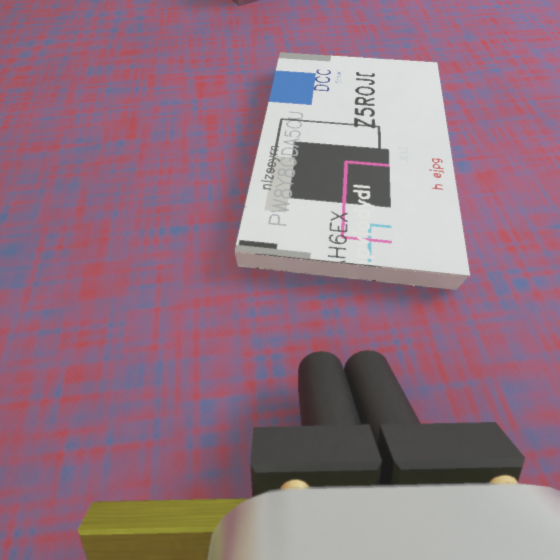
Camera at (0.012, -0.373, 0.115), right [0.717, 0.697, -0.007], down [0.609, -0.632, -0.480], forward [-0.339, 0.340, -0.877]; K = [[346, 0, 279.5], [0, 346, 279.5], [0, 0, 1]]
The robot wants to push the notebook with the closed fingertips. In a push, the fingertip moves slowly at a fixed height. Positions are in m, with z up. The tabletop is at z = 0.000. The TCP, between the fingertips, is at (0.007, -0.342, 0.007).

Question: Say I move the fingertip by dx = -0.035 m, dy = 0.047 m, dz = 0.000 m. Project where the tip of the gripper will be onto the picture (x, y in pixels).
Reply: (348, 224)

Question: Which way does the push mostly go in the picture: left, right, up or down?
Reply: up

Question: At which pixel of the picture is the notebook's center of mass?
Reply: (352, 149)

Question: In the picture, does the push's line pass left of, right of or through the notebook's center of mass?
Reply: Through it

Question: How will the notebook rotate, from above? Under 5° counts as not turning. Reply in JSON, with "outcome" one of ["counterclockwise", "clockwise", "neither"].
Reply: {"outcome": "neither"}

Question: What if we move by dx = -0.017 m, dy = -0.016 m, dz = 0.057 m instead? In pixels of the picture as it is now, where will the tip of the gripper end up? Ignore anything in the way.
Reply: (252, 295)
